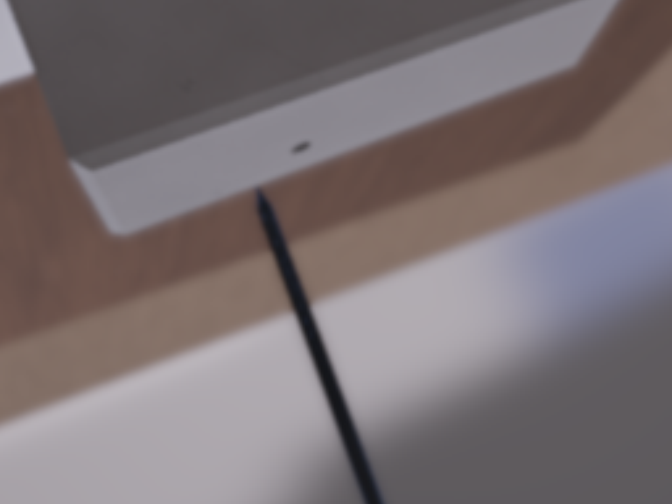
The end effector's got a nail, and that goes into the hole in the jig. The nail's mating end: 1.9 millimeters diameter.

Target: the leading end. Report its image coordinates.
(256, 186)
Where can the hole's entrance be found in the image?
(301, 147)
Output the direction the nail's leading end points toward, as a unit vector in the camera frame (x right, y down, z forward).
[-0.39, -0.82, 0.40]
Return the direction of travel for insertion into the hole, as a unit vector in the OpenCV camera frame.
[-0.43, -0.87, 0.22]
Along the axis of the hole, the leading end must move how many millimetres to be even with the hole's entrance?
9.2 mm
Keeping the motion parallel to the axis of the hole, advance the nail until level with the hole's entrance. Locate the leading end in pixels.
(223, 111)
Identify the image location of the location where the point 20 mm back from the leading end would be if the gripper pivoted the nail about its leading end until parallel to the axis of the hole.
(332, 359)
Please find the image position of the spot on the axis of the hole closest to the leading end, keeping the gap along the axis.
(329, 209)
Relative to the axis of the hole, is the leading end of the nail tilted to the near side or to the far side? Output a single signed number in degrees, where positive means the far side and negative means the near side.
10.8
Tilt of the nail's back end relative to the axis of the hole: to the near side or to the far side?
Near side
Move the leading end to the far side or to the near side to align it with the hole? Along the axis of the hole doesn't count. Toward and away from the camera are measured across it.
Far side
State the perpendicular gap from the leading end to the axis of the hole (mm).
21.4 mm
